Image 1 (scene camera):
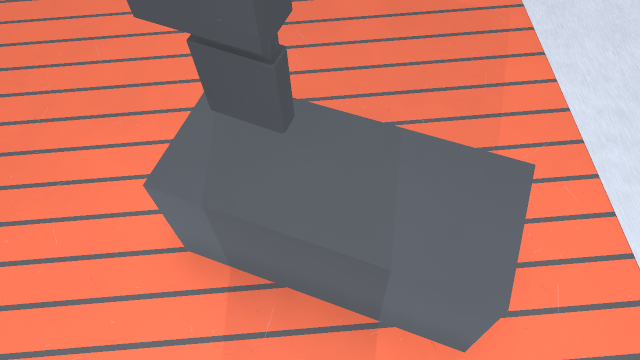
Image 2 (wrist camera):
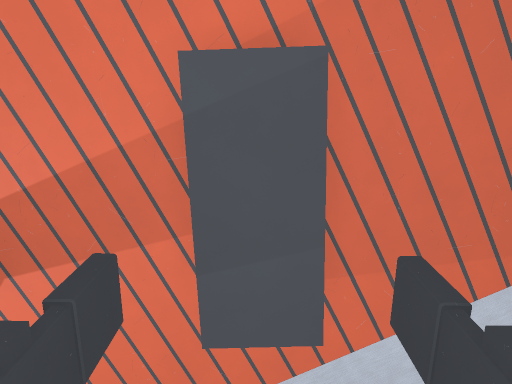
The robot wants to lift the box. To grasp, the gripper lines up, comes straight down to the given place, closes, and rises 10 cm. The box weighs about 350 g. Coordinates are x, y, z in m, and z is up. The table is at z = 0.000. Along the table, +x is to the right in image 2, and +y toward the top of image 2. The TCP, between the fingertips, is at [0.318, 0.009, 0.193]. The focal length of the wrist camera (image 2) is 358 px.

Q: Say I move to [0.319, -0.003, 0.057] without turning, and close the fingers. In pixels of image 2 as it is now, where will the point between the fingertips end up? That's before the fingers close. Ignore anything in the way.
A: [259, 205]

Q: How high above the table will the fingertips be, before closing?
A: 0.057 m

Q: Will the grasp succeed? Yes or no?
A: Yes

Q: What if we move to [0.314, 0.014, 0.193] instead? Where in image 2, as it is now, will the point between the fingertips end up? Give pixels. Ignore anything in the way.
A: [243, 275]

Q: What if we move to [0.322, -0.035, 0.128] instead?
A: [265, 301]

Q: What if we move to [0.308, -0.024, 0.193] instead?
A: [227, 374]

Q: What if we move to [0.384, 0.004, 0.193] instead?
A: [456, 305]
